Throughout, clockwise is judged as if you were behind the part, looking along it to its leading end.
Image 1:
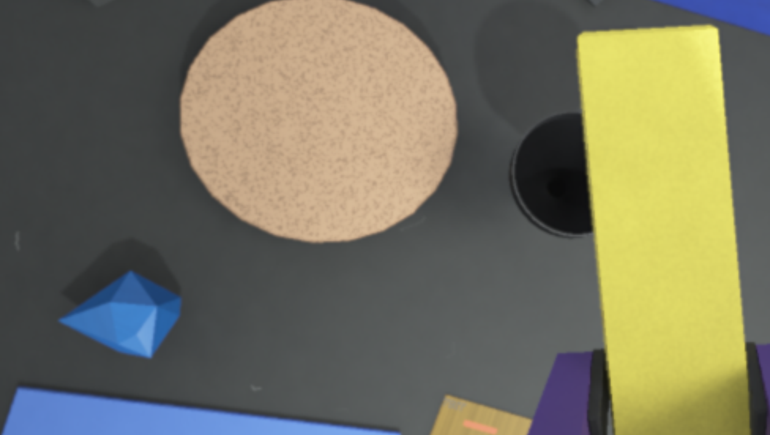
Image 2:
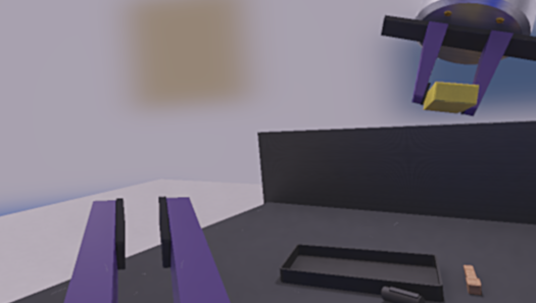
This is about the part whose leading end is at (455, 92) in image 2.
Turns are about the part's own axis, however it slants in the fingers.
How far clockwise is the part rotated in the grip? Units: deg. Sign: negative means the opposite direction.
9
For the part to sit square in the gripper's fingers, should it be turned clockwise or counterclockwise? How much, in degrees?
Counterclockwise, 9 degrees
